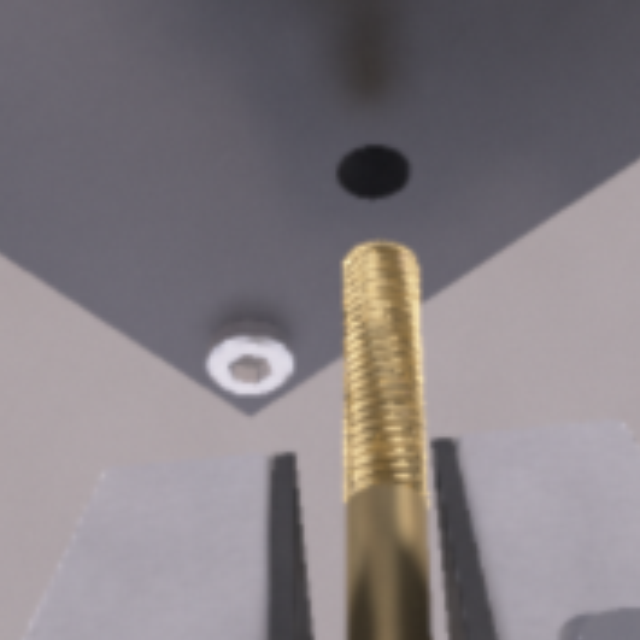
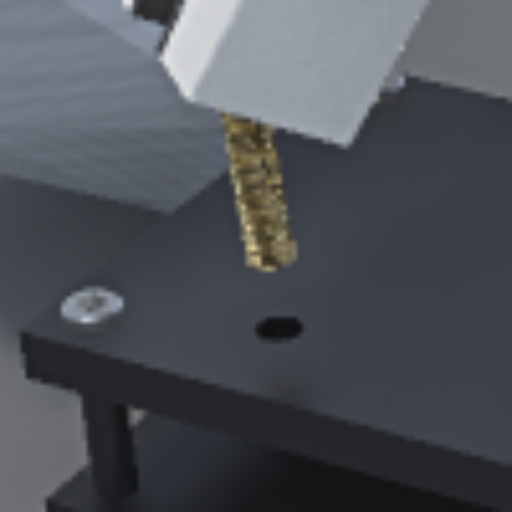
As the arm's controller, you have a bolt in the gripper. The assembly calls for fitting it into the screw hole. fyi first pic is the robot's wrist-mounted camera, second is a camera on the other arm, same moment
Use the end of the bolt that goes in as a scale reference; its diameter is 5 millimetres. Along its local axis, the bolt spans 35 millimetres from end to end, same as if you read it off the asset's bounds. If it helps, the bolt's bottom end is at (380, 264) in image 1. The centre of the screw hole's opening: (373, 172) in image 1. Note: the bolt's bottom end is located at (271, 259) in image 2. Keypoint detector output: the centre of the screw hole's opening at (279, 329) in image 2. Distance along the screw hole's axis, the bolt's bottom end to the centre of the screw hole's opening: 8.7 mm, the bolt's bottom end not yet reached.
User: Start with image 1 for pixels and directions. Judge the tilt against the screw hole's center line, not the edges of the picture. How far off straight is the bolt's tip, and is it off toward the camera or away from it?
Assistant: 3°, toward the camera

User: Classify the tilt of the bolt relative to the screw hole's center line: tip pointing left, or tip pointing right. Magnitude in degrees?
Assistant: 2° right
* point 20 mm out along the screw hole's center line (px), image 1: (389, 397)
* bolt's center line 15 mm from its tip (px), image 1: (384, 456)
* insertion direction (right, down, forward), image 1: [-0.03, -0.60, 0.80]
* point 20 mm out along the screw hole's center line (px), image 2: (263, 164)
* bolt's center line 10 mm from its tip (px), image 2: (257, 175)
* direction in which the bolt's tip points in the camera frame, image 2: [0.02, 0.83, 0.56]
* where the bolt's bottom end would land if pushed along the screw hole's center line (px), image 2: (278, 329)
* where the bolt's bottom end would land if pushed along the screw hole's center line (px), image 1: (374, 173)

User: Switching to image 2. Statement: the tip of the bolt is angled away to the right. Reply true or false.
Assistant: true

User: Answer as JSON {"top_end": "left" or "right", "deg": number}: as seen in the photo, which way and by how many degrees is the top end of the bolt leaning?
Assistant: {"top_end": "left", "deg": 4}
